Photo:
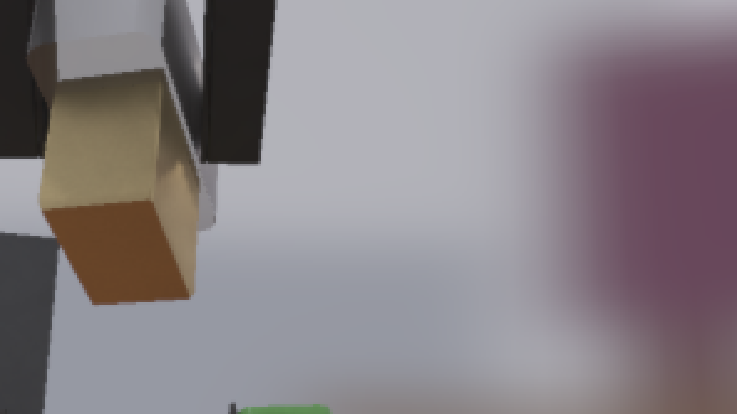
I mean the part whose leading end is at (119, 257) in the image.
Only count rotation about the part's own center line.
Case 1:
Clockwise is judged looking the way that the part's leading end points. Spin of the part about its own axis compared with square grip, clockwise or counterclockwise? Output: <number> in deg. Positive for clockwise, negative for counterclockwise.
+12
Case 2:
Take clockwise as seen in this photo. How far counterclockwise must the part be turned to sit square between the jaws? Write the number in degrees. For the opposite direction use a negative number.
-12
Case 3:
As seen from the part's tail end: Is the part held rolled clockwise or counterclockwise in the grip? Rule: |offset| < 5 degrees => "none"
clockwise
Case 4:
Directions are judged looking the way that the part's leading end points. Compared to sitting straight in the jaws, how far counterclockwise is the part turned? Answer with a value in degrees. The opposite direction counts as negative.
-12
